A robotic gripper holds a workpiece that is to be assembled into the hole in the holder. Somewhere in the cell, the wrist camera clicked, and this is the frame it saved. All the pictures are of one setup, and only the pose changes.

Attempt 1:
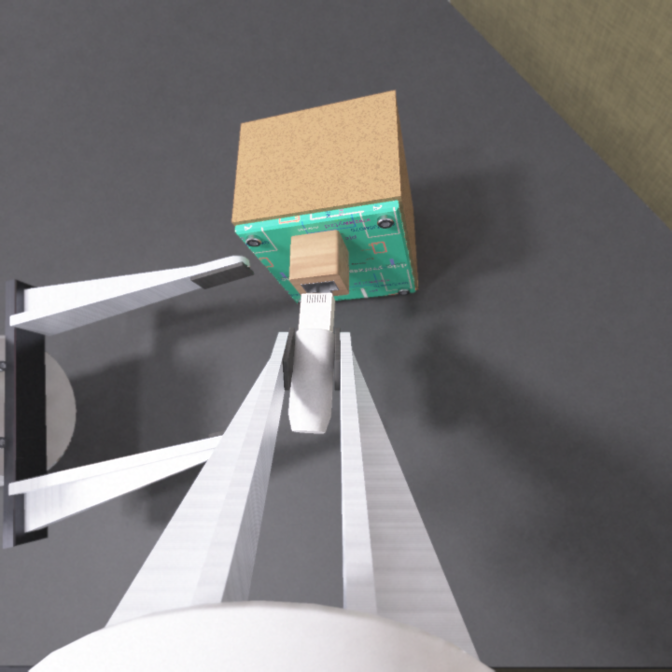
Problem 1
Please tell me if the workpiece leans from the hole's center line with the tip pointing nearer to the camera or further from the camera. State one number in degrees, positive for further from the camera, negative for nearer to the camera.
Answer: -2
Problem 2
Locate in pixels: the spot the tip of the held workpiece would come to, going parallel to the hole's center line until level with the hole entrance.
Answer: [318, 285]

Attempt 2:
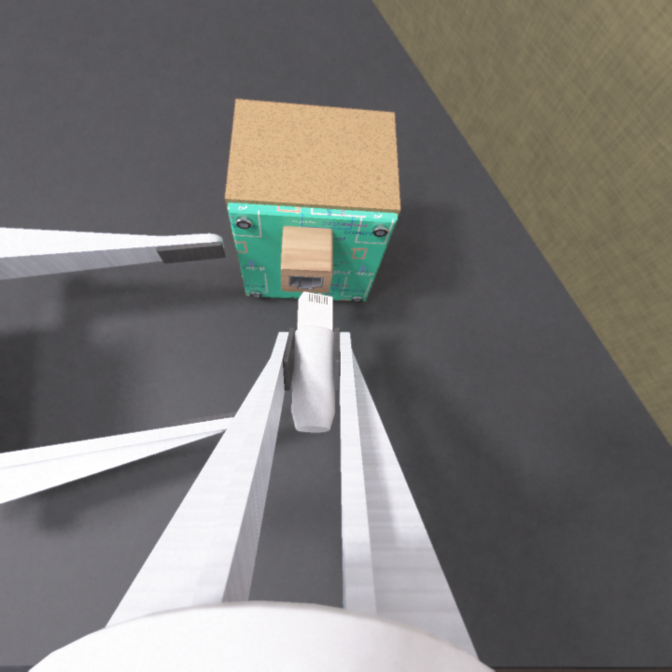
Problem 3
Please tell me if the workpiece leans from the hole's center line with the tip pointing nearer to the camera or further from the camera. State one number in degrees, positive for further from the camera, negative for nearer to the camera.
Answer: +3
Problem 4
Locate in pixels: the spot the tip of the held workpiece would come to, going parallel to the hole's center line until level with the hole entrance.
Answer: [315, 282]

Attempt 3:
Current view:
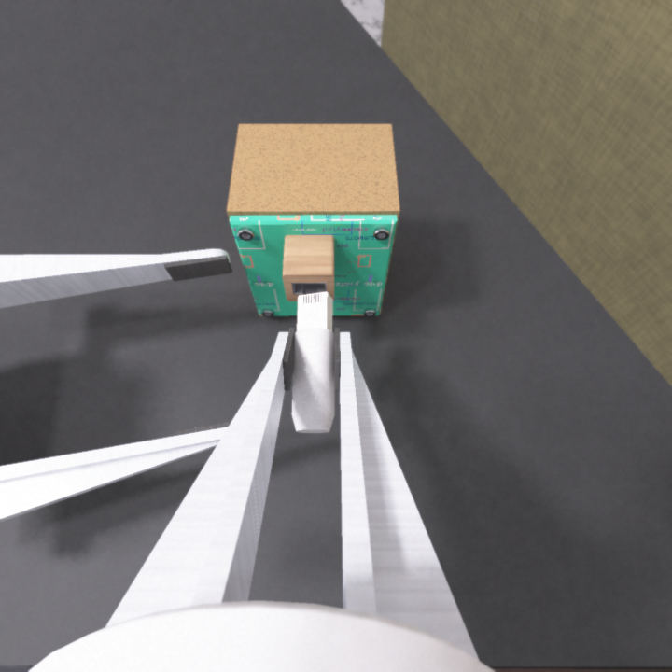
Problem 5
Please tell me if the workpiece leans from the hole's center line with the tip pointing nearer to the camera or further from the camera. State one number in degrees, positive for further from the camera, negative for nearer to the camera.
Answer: -8
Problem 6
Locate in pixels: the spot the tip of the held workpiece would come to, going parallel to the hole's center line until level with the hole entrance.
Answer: [315, 287]

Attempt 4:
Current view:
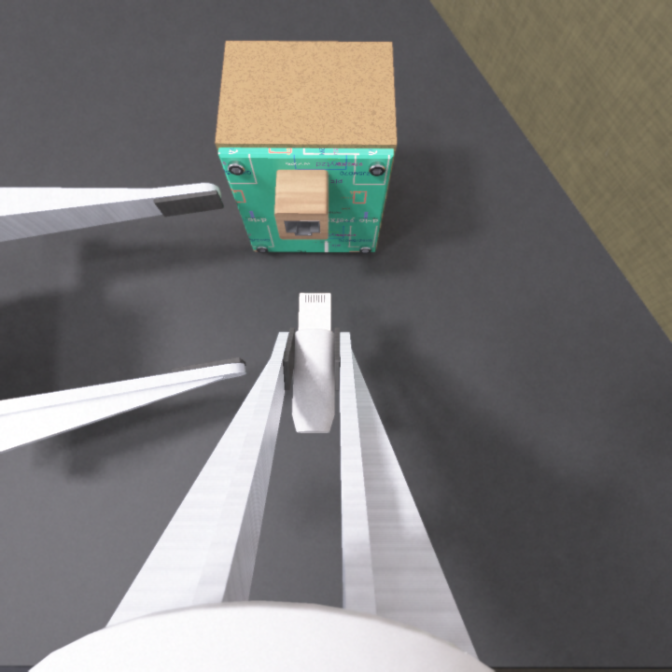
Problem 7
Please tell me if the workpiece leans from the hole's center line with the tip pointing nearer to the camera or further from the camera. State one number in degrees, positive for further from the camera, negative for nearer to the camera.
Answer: 0
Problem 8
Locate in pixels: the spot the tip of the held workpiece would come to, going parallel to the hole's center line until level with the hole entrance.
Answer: [316, 237]

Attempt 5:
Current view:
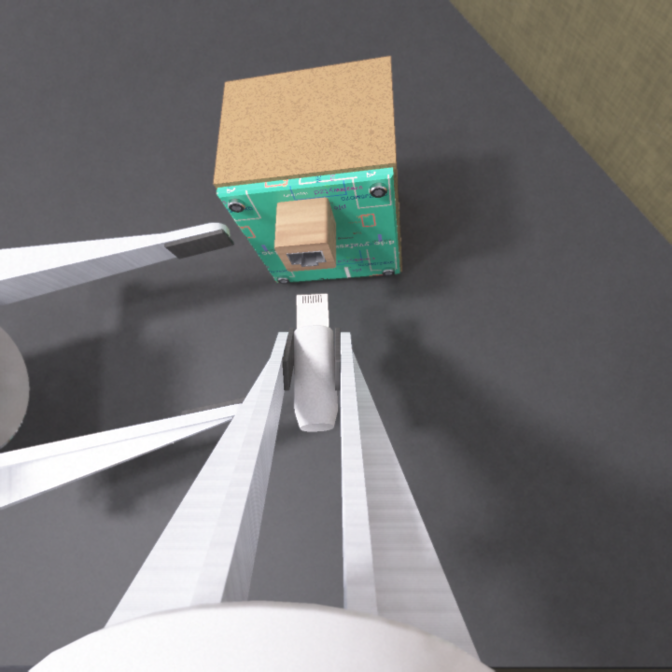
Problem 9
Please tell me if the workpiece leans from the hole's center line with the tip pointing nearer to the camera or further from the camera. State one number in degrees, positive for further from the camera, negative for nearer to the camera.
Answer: +8
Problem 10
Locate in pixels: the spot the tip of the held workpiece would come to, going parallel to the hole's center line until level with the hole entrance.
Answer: [312, 273]

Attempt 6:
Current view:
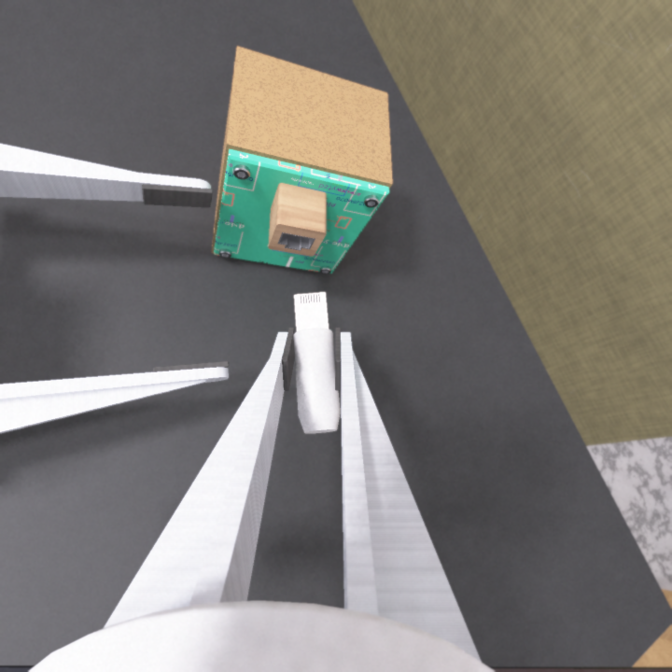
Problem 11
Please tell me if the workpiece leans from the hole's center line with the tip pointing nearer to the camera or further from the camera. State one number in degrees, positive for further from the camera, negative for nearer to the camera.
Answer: -2
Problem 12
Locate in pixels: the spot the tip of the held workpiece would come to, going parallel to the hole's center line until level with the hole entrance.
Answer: [311, 244]

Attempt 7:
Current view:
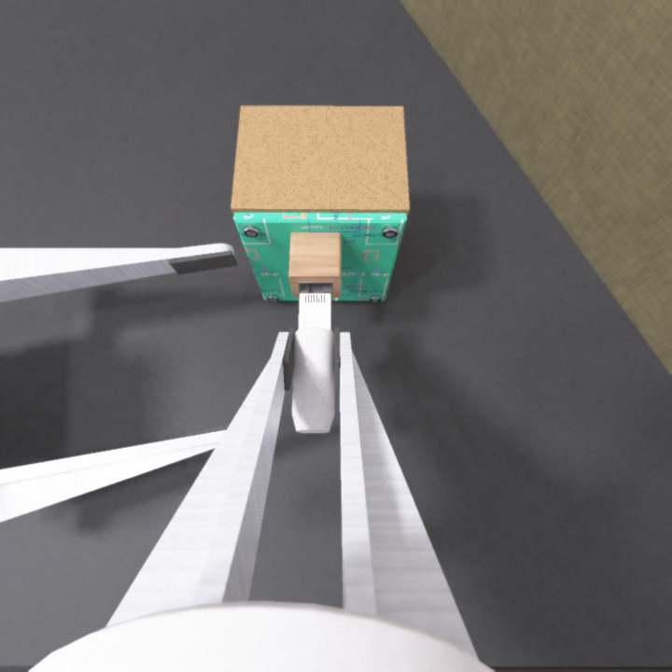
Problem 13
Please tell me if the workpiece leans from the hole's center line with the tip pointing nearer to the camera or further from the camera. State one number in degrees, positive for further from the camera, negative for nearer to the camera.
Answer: 0
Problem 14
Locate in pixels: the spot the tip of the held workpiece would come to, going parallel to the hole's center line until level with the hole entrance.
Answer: [315, 287]

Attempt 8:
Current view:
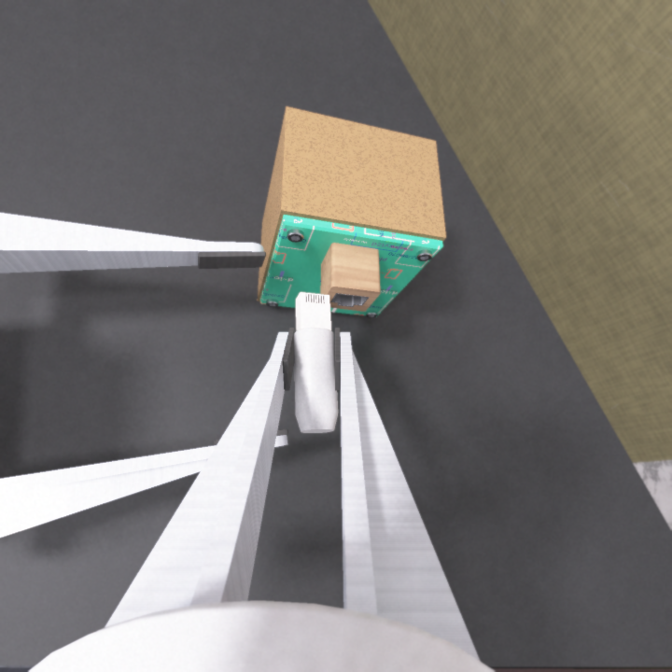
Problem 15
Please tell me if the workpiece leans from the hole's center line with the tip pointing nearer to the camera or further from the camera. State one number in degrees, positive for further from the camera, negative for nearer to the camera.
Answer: -1
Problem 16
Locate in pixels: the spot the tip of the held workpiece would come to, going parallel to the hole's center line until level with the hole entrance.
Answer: [312, 295]
